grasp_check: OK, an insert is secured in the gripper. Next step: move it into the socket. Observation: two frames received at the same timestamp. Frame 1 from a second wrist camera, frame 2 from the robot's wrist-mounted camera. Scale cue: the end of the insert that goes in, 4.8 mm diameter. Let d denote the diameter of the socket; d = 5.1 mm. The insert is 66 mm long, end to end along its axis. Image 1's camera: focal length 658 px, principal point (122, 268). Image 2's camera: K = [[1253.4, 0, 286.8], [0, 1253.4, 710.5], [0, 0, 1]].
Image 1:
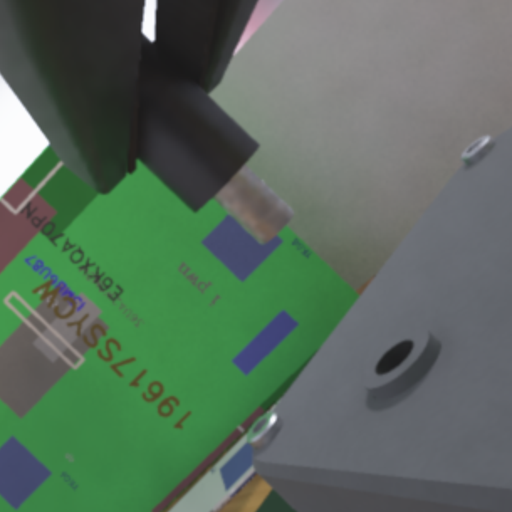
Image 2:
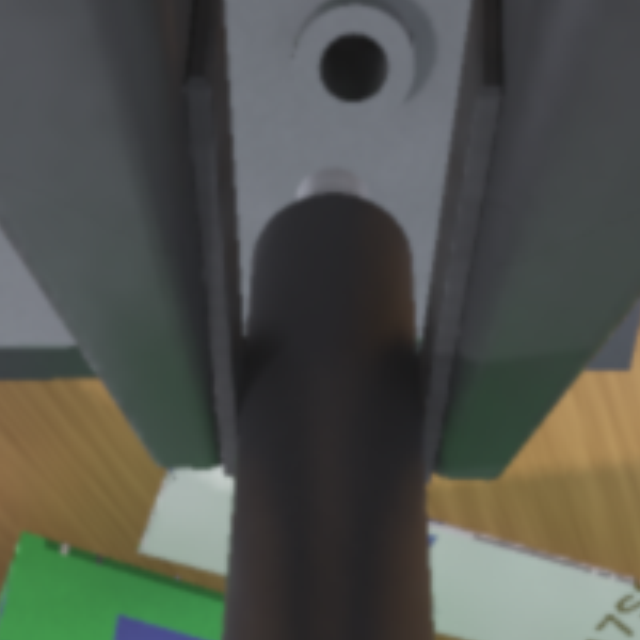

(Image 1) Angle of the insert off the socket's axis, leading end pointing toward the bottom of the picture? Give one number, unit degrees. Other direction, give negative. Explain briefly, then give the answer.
Leading end at (277, 228)
10 mm back along its center line: (208, 162)
If it were straight, that would be at (208, 161)
The difference has a component of 0.3 px toward the bottom of the picture
At about 9.84 px/mm, that's 0.3 / 9.84 = 0.0 mm
Its rear end leans asin(0.0 / 10) = 0° that way
So: 0
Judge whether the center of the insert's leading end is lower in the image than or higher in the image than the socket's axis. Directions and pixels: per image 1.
Higher
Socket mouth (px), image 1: (394, 357)
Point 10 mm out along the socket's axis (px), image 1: (325, 291)
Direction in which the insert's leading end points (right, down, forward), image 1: [0.73, 0.68, 0.04]
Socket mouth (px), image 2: (353, 68)
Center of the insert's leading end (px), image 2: (332, 201)
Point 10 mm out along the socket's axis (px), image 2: (351, 142)
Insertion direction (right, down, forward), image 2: [0.05, -0.81, 0.59]
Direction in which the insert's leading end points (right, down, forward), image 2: [0.03, -0.79, 0.62]
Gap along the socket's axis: 18.3 mm
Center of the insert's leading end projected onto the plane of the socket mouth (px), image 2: (339, 58)
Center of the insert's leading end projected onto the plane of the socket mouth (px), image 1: (403, 349)
